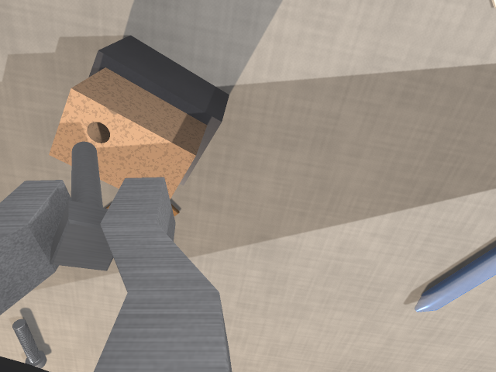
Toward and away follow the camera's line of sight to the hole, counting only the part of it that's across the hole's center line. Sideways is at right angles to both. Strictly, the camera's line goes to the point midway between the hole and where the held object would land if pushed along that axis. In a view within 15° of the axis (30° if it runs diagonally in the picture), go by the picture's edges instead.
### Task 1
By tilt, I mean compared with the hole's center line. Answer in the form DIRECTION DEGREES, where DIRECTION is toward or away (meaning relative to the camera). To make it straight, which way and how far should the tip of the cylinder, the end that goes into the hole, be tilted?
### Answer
toward 18

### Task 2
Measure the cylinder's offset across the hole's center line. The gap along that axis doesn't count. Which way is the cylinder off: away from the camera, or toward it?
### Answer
away

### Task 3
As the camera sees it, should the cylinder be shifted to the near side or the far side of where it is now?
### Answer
the near side

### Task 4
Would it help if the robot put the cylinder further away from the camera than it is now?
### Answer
No

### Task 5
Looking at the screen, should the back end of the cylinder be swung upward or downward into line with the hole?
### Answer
upward

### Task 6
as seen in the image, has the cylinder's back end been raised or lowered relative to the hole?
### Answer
it's been lowered.

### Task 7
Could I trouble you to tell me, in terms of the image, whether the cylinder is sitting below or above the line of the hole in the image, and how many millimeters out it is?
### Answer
Below, 1 mm
